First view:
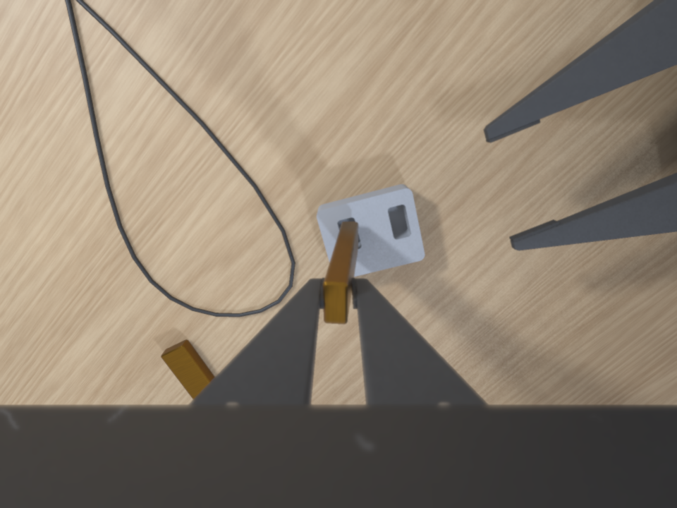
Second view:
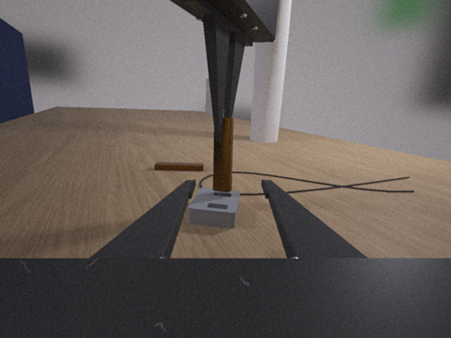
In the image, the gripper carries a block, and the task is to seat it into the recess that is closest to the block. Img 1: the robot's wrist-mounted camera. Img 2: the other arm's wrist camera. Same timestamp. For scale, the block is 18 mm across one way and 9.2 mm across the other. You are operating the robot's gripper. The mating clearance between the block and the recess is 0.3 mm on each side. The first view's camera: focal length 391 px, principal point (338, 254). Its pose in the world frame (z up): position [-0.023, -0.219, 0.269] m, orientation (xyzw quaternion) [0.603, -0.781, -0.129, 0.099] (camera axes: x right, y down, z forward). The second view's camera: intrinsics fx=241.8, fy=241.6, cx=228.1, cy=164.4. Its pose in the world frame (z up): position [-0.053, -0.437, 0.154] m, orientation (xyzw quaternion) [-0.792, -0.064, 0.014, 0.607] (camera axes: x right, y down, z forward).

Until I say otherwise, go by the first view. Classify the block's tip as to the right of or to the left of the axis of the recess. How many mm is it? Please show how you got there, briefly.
Tip at (349, 236), recess at (349, 234)
Gap along the axis ≈ 3.9 mm
Pushed straight in, it lands at (349, 234)
Its miss has a component of 0.1 px to the right
Scale that way ≈ 1.81 px/mm
Offset = 0.1 / 1.81 = 0.1 mm
Answer: right, 0.1 mm
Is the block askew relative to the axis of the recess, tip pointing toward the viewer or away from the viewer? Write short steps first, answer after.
Tip at (349, 236)
50 mm back along its center line: (341, 277)
If it were straight, that would be at (353, 269)
The difference has a component of 6.7 px away from the viewer
At about 2.19 px/mm, that's 6.7 / 2.19 = 3.1 mm
Its back end leans asin(3.1 / 50) = 4° that way, so its tip points toward the viewer
Answer: toward
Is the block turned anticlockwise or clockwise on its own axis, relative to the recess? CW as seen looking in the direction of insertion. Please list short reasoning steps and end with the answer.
Across its tip, its midline runs from (343, 236) to (356, 237)
Matched to the recess, that would run from (343, 238) to (356, 235)
So it's rolled about 15° clockwise
Answer: clockwise
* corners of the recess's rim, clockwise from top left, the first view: (336, 221), (354, 216), (362, 248), (345, 252)
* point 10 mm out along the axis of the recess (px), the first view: (350, 240)
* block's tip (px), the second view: (222, 190)
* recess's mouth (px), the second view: (222, 194)
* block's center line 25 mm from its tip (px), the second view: (222, 166)
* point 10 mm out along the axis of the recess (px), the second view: (222, 185)
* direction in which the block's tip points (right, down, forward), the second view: [-0.03, 0.99, 0.14]
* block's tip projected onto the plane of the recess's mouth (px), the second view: (222, 194)
